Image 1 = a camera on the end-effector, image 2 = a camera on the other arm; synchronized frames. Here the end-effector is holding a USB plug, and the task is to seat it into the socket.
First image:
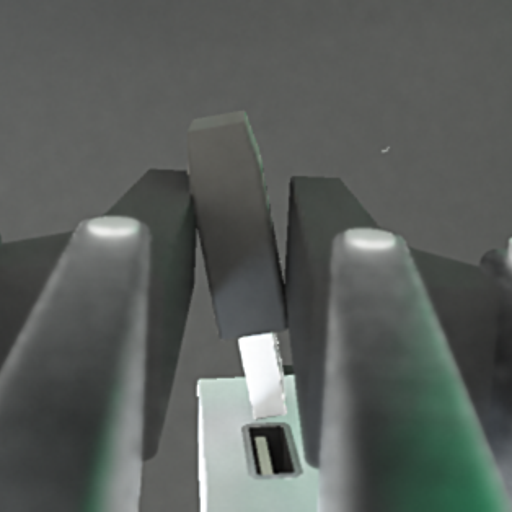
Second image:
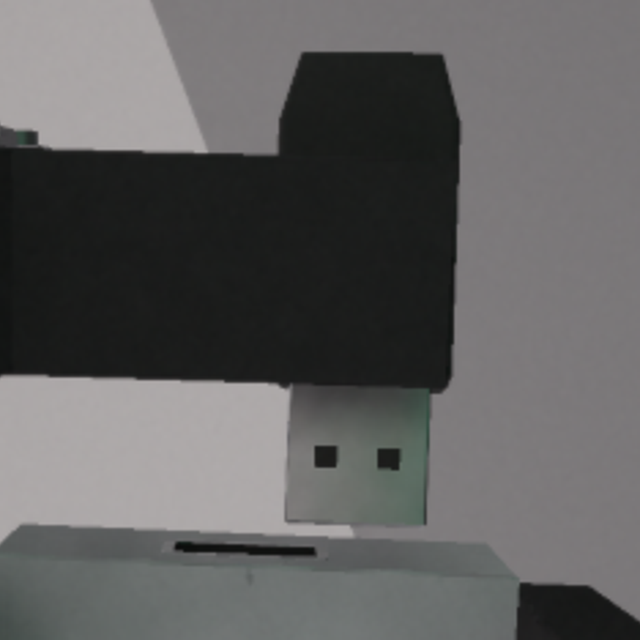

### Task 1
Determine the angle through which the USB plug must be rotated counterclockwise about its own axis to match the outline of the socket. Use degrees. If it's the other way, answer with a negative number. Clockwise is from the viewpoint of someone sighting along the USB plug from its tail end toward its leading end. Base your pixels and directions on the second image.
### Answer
5
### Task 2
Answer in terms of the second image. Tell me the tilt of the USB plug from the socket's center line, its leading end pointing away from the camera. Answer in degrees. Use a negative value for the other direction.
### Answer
-10
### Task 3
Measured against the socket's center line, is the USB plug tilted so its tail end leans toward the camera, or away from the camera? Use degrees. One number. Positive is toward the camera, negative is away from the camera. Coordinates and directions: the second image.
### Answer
-10
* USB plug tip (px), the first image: (269, 397)
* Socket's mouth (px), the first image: (270, 449)
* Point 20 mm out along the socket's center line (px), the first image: (269, 299)
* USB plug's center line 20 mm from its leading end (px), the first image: (244, 261)
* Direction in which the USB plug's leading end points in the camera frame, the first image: [0.18, 0.98, 0.13]
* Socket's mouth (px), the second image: (245, 549)
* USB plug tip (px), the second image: (355, 525)
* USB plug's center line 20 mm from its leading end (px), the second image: (363, 294)
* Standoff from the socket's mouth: 0.003 m
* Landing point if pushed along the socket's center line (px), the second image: (353, 556)
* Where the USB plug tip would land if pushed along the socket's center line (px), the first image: (270, 415)
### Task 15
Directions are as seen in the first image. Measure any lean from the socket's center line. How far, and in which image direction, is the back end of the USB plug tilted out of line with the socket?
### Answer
10° to the left
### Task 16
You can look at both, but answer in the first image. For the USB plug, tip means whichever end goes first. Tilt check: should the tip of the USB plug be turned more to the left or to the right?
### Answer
left
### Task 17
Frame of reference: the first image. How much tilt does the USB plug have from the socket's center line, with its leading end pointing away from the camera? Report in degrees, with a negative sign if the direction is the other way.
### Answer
1
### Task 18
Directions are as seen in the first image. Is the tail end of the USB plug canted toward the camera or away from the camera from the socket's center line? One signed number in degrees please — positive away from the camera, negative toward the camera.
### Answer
-1
